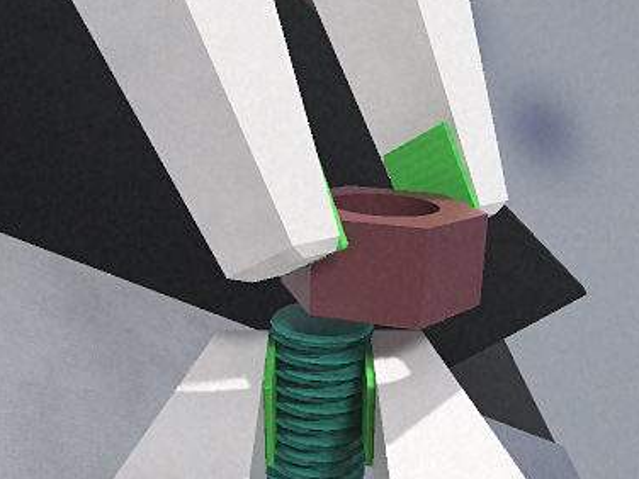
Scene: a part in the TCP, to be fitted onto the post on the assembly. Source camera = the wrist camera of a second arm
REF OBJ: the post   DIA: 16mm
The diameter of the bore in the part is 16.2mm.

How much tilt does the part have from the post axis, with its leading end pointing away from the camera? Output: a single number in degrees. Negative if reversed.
0
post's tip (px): (322, 317)
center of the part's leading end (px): (377, 294)
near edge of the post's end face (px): (319, 336)
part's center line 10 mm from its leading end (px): (382, 228)
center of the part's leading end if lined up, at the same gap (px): (323, 289)
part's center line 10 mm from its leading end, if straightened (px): (381, 228)
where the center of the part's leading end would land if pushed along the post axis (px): (375, 323)
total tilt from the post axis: 1°
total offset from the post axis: 8 mm
